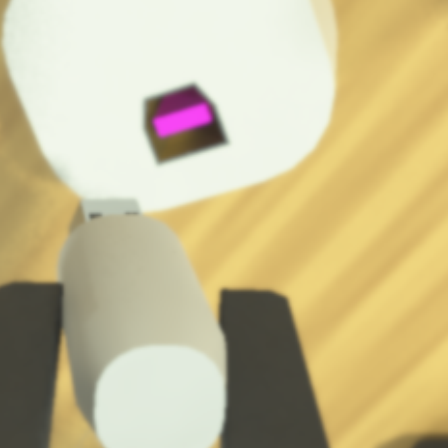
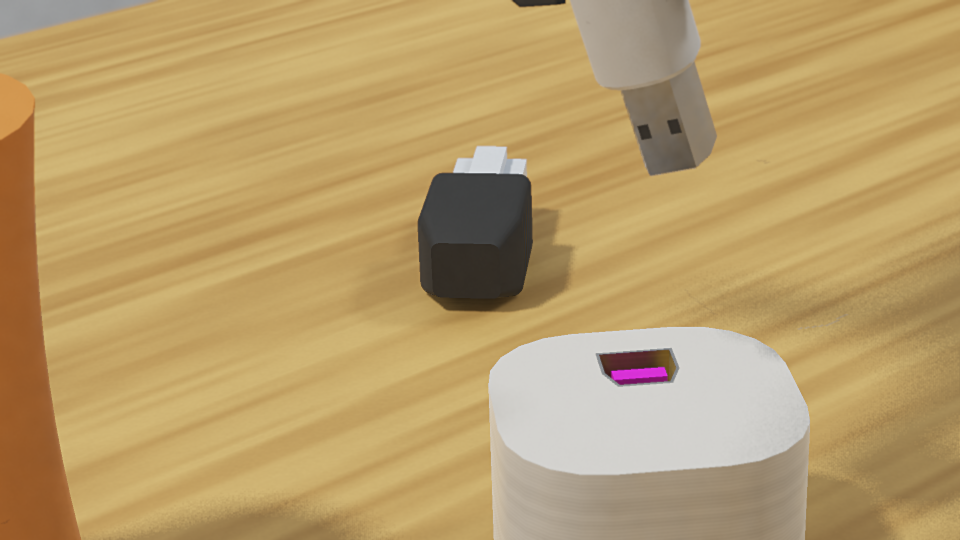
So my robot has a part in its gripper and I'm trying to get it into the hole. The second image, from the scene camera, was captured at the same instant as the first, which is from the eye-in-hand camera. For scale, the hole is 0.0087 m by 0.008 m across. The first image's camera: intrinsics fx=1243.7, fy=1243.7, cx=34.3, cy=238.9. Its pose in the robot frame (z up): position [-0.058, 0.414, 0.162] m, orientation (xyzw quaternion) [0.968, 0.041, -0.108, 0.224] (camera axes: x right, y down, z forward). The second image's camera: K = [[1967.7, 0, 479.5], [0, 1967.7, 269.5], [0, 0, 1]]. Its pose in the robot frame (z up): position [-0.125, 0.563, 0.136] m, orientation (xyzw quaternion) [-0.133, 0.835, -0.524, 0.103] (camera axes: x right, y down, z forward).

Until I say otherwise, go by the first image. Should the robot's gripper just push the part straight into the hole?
No. Tilt the part's back end 13 degrees left and 11 degrees away from the camera, pivoting on its leading end. Twist it 22 degrees counterclockwise, as seen from its back end. Move the part 3.1 mm right and 3.5 mm towards the camera. Then push it straight in.
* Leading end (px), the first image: (107, 231)
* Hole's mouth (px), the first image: (181, 122)
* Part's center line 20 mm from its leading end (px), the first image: (130, 309)
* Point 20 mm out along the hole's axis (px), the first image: (157, 188)
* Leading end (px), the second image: (679, 158)
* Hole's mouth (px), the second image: (639, 367)
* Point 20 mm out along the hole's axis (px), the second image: (639, 215)
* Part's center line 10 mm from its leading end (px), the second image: (654, 81)
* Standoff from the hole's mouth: 26.5 mm
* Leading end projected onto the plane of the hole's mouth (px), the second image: (676, 362)
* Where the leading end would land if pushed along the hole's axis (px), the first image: (146, 139)
